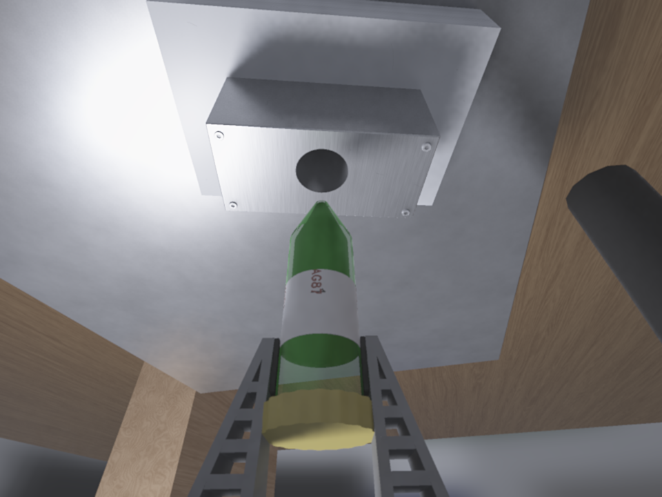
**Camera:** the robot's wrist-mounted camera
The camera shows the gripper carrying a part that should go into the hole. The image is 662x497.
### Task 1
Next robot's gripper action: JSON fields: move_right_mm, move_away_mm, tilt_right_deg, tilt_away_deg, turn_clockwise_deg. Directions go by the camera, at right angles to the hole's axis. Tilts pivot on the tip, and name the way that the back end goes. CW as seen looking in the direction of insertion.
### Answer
{"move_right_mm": 0.0, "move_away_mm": -0.3, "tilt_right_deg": 0, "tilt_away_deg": 0, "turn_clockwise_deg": 0}

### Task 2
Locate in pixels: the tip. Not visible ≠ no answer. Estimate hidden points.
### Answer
(321, 205)

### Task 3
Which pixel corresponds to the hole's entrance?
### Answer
(321, 172)

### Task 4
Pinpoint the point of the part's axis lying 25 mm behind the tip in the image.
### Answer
(321, 244)

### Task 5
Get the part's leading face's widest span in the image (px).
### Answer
14

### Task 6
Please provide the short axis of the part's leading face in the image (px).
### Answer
11

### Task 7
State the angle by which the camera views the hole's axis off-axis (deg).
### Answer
36

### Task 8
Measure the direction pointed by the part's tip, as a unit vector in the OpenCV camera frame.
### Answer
[-0.01, -0.75, 0.66]

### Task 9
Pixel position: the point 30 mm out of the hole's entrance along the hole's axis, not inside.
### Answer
(321, 211)

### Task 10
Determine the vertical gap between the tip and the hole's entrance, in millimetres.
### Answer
25.7

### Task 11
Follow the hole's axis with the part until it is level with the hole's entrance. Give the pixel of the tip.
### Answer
(321, 172)
